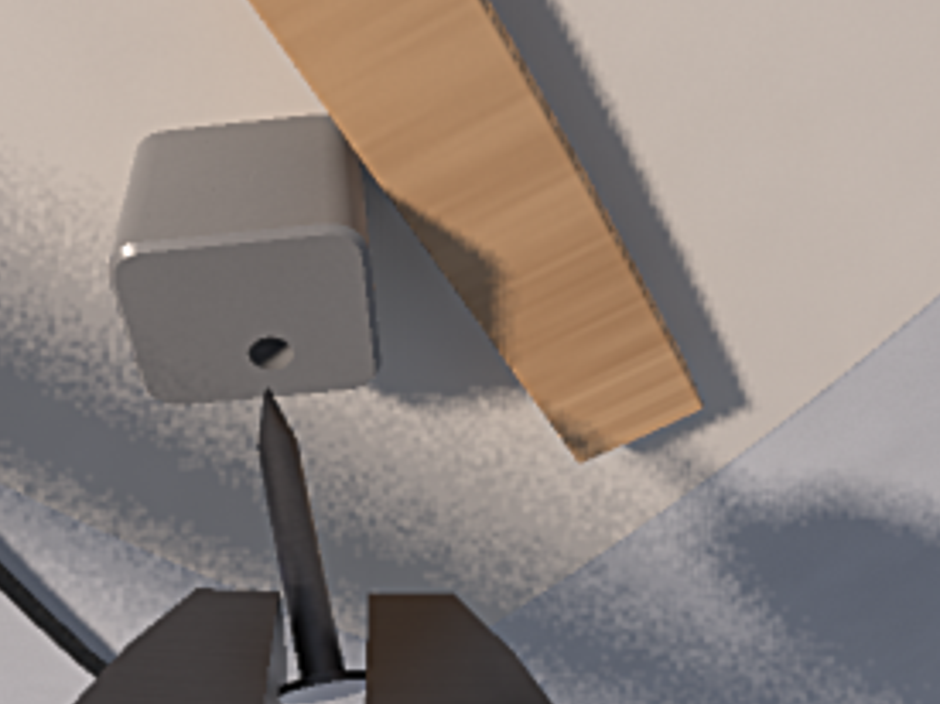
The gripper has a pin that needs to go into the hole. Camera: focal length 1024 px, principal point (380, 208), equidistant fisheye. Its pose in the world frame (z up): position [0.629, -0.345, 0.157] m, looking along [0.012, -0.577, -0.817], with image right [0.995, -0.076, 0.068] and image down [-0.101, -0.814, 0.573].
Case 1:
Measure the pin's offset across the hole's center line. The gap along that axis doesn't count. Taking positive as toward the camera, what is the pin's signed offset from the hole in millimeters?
+2.6 mm

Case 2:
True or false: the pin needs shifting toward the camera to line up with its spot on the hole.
False

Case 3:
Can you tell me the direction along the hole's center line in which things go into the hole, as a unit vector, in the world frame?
[0.00, 0.00, -1.00]

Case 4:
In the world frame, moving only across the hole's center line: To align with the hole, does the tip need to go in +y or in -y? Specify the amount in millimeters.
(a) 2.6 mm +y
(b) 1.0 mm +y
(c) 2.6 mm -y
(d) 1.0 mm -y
c

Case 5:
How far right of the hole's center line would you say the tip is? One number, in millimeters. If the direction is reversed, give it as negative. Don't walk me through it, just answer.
-0.3

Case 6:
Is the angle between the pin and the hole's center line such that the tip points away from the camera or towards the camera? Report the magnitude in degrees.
towards, 17°

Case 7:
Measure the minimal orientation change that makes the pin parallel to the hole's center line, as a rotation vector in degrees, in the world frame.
[-18, -7, 0]

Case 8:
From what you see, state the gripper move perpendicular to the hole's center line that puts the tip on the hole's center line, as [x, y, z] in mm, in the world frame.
[-0.1, -2.6, 0.0]
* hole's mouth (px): (270, 353)
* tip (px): (267, 389)
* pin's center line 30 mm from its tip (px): (320, 664)
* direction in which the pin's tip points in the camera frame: [-0.21, -0.78, 0.59]
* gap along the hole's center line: 8.4 mm
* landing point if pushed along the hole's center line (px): (268, 336)
